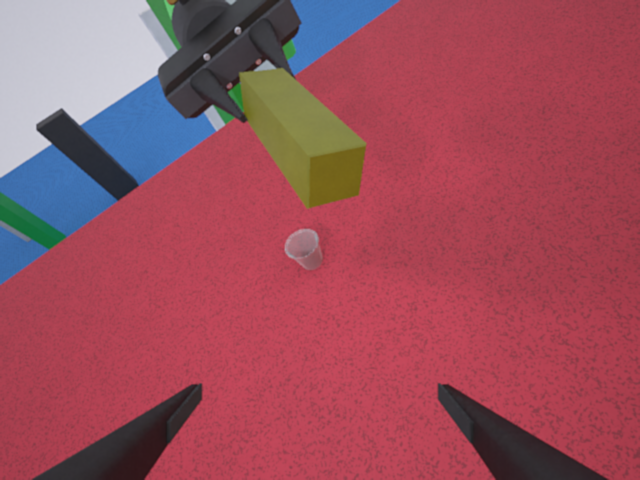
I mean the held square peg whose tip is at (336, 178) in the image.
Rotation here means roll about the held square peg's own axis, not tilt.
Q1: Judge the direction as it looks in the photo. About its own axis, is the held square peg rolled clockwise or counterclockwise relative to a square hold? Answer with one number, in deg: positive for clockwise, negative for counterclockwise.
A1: 31
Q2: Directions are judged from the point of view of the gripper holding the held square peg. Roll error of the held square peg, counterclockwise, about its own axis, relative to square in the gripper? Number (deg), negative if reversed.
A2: 31
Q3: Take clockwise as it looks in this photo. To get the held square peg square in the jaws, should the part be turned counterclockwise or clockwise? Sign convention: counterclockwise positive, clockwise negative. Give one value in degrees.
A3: 31
